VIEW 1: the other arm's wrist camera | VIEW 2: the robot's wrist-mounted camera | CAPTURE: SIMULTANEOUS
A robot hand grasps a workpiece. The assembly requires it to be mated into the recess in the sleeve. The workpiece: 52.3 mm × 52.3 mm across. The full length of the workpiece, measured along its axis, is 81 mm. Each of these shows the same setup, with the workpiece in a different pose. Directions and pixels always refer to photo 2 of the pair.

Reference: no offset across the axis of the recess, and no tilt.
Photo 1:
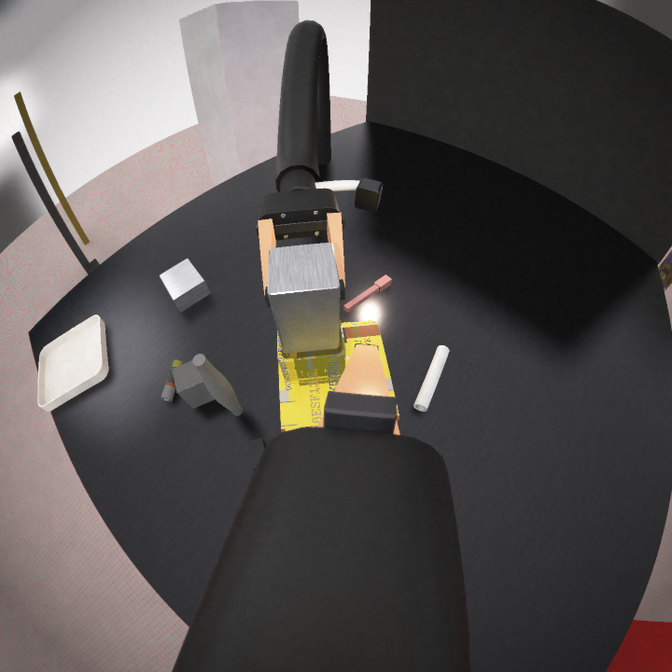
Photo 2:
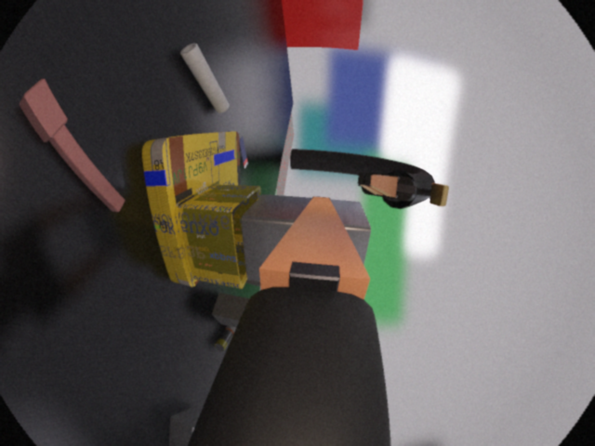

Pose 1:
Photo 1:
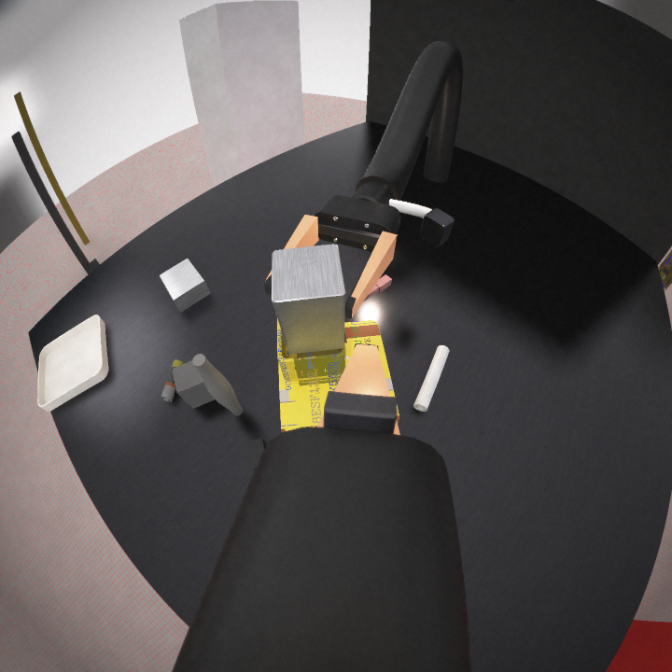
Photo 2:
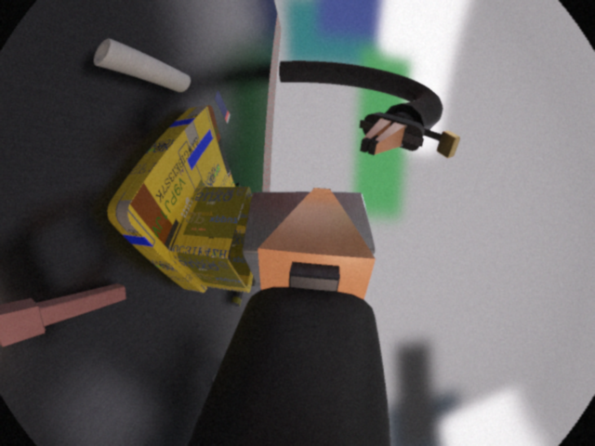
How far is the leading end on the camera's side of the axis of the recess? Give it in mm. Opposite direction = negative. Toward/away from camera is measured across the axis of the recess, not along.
+3.6
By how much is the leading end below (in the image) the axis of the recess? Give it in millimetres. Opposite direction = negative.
-3.0
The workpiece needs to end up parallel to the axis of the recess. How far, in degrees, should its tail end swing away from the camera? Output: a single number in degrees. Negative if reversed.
-3.2
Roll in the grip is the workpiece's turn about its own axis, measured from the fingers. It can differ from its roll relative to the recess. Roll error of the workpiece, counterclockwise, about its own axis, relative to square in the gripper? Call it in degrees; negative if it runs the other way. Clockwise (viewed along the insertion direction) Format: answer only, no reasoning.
+28.5
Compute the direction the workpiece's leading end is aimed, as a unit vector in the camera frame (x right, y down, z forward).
[-1.00, 0.00, 0.00]

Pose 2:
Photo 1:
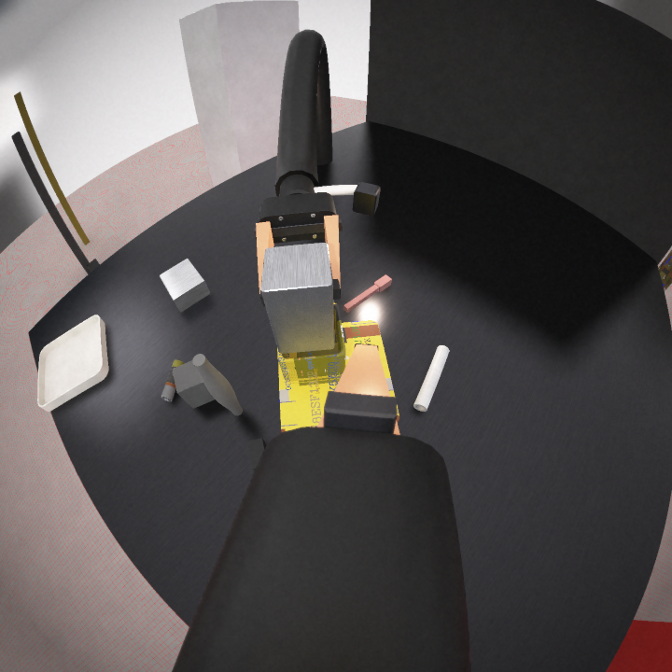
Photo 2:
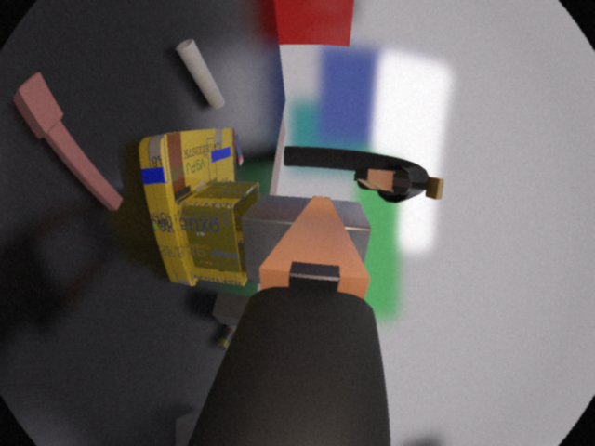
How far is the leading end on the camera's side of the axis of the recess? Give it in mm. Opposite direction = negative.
-2.0
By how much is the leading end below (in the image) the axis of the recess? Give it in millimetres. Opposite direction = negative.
+3.0
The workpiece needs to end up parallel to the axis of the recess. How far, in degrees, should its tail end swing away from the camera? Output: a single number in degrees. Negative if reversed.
+1.7
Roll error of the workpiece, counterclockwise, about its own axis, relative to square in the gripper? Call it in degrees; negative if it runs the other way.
-0.6
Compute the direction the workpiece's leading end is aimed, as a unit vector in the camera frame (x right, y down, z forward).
[-0.99, -0.08, 0.10]

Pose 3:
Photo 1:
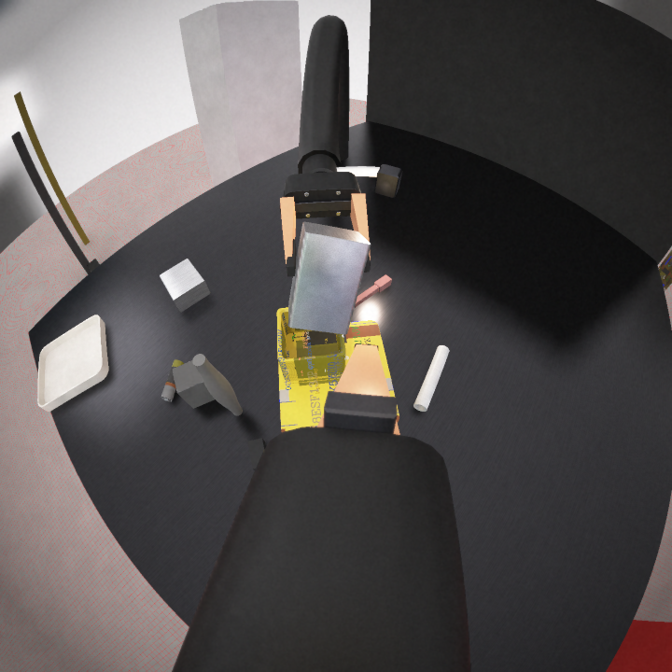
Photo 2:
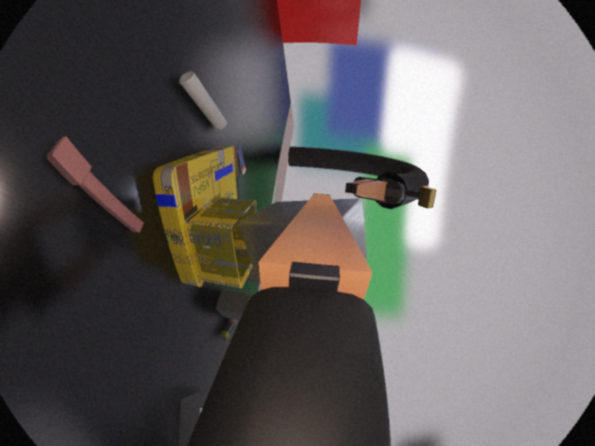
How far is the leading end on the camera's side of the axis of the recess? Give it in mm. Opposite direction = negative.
+4.3
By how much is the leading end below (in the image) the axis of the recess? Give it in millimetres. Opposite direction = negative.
-6.3
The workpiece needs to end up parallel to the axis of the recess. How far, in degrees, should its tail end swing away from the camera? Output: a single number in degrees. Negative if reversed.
+29.0
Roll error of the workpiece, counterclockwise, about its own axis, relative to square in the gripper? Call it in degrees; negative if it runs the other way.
+3.2
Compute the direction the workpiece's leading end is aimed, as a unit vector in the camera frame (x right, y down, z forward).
[-0.82, -0.02, 0.57]

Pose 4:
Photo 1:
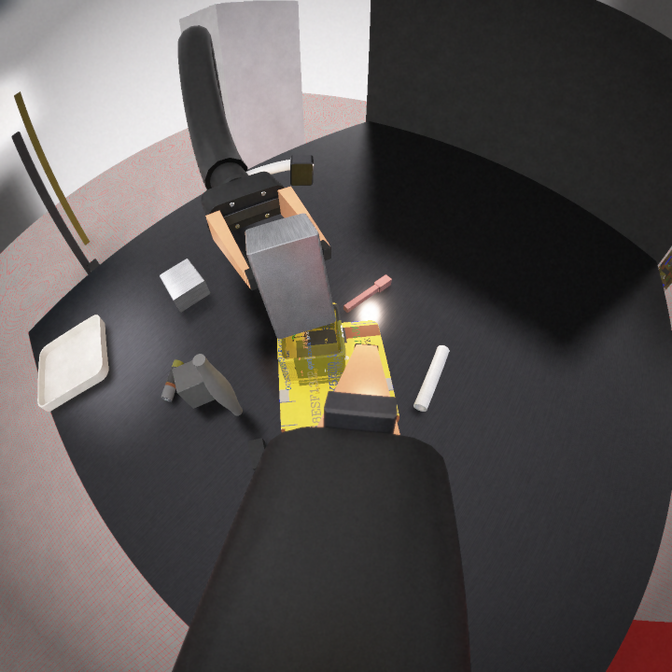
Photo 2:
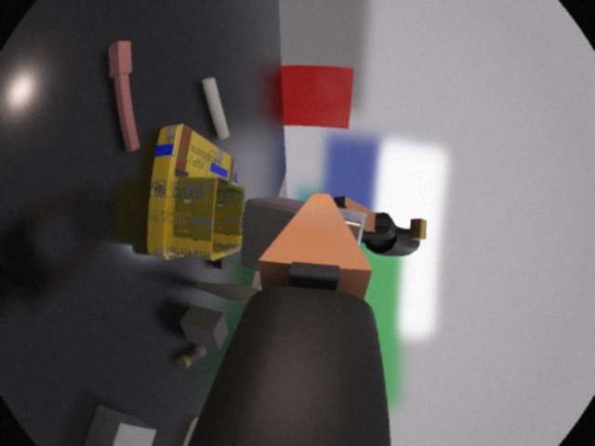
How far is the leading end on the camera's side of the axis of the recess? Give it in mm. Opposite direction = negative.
-0.6
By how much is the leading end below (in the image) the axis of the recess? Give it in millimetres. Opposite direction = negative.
+5.3
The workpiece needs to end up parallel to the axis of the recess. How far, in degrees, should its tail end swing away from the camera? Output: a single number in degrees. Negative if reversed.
+13.2
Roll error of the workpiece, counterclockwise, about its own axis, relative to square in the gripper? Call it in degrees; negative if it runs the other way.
-13.2
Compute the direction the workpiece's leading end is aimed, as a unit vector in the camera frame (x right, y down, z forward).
[-0.92, -0.21, 0.33]
